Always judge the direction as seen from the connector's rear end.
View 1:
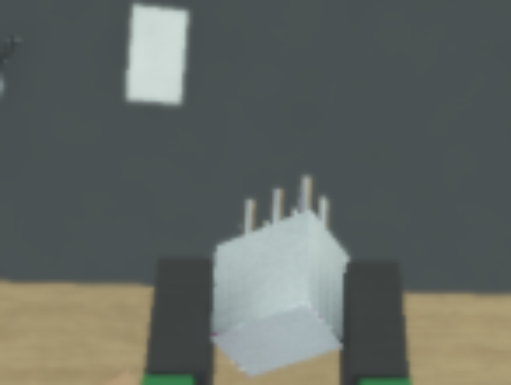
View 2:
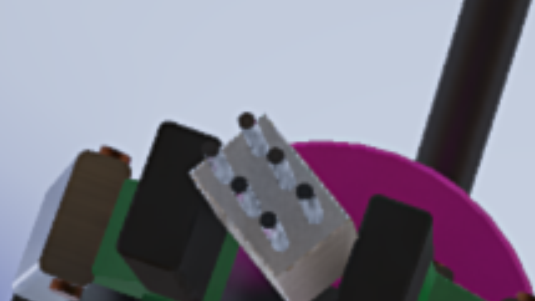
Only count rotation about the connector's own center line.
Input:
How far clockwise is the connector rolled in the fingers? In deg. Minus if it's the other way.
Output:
-31.9
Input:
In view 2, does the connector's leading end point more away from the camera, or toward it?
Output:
toward
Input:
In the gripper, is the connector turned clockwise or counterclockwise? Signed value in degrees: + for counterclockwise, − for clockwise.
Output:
31.9
